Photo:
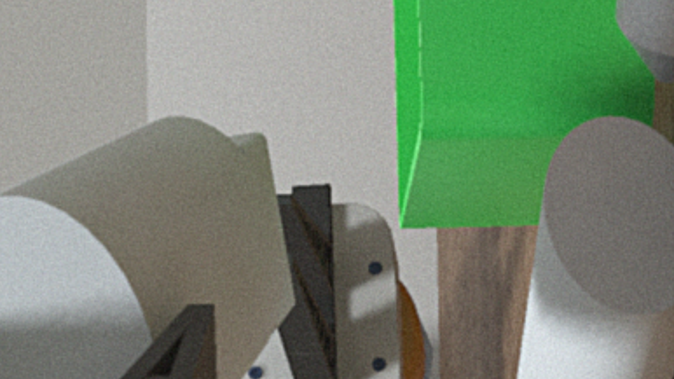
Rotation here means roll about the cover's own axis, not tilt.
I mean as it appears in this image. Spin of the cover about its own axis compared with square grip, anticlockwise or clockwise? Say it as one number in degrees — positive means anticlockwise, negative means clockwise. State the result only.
8.8
